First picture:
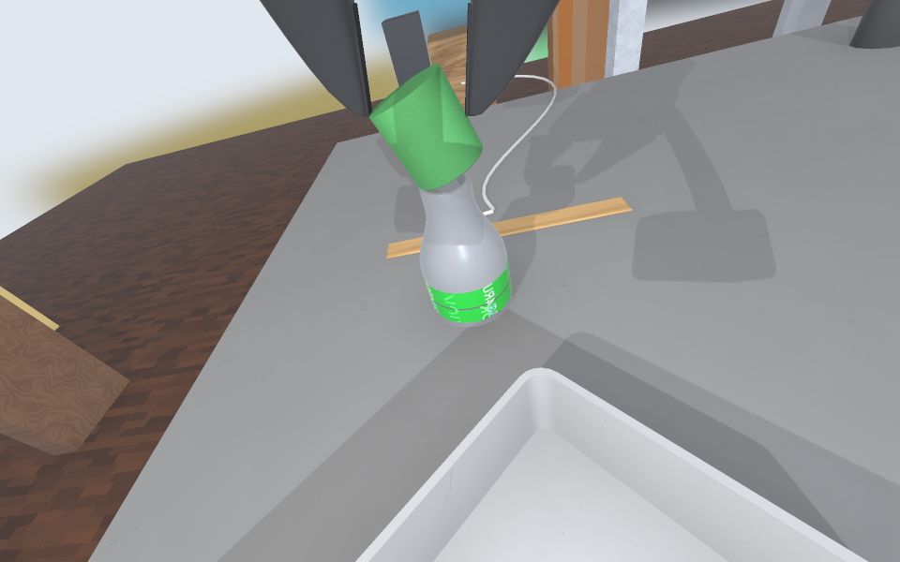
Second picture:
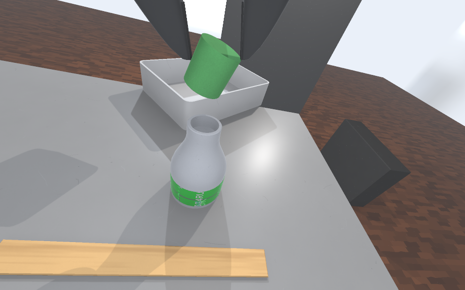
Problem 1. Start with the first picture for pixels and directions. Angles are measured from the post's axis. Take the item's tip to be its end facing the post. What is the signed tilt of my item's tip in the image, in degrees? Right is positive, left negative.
19°

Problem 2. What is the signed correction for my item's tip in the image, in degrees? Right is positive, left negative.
-19°

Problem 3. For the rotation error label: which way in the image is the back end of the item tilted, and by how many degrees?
Left, 19°

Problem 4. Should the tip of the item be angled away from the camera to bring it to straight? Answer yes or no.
yes

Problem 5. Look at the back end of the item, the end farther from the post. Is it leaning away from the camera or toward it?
Away

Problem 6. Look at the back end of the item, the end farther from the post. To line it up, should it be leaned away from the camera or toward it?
Toward it

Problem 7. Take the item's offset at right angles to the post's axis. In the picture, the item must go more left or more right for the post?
More left

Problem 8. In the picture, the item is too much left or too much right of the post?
Too much right

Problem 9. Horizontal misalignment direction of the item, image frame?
right

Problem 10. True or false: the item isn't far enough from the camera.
True
